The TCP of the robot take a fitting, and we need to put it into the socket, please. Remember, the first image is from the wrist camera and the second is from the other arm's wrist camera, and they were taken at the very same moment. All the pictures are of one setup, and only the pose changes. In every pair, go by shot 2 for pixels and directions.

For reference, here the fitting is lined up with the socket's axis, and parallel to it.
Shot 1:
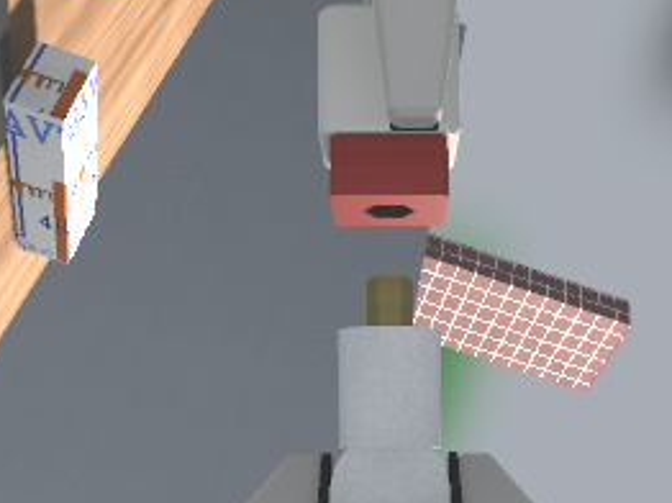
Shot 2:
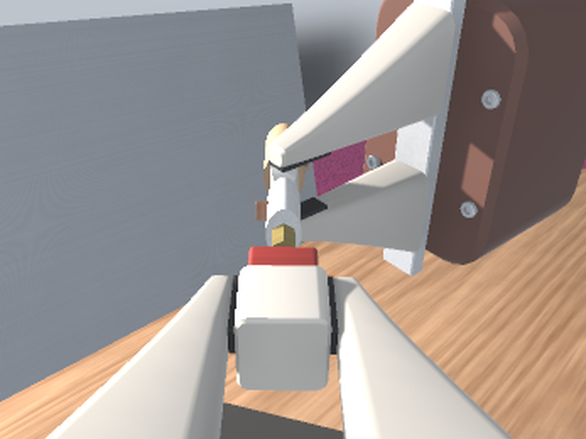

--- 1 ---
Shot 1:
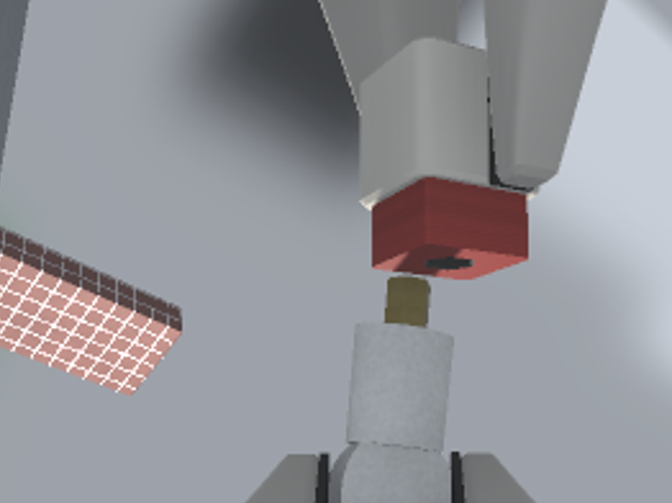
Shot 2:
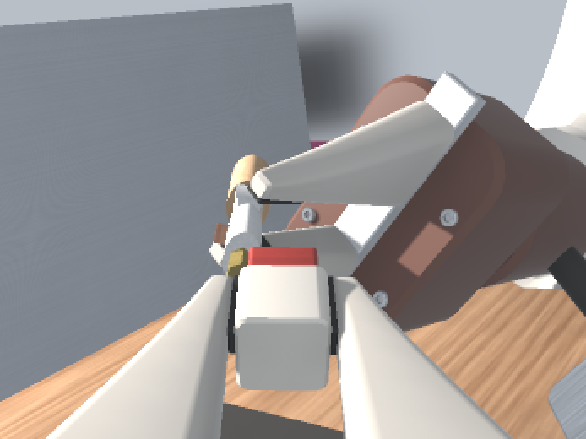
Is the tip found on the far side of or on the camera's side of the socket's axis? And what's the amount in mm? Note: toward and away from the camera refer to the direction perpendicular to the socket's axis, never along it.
far side, 0.8 mm
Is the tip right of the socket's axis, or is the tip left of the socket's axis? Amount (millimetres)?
left, 9.1 mm
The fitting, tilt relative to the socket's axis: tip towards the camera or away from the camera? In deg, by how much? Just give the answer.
towards, 6°
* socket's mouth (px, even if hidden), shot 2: x=283, y=275
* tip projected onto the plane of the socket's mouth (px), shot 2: x=239, y=276
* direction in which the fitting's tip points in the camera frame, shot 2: [0.00, 0.48, -0.88]
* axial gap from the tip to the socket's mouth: 0.4 mm
